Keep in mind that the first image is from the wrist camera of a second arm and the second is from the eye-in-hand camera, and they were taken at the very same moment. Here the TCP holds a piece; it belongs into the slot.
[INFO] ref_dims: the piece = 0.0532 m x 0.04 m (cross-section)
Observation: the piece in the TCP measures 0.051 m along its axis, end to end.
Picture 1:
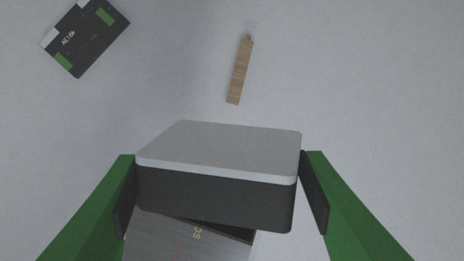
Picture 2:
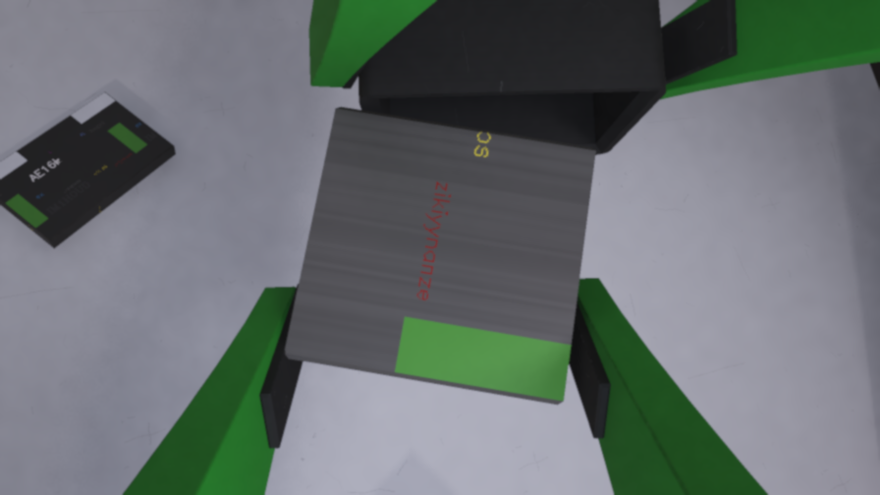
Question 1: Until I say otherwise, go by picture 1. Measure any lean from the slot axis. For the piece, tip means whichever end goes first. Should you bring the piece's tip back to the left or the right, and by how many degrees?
The left, 12°
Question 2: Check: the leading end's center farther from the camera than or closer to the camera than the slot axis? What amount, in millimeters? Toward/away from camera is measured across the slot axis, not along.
2.9 mm farther
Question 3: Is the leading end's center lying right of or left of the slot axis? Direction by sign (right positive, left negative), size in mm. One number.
-9.2
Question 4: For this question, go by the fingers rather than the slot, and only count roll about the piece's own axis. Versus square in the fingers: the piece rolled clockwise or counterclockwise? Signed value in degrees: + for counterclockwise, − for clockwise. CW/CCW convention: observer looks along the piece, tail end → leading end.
0
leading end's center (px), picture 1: (204, 200)
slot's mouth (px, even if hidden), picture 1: (225, 191)
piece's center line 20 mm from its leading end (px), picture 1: (196, 236)
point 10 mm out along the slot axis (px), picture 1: (224, 210)
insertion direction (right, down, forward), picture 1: [0.03, -0.94, -0.33]
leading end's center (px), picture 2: (461, 157)
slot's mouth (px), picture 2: (501, 129)
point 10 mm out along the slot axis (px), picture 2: (503, 171)
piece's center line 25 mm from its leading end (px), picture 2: (443, 262)
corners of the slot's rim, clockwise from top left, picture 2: (377, 101), (646, 94), (596, 151), (390, 156)
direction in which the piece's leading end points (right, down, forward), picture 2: [0.17, -0.97, 0.18]
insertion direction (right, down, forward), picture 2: [-0.03, -0.99, 0.13]
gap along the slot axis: 6.2 mm
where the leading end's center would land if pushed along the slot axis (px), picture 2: (460, 131)
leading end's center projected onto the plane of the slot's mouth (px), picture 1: (204, 188)
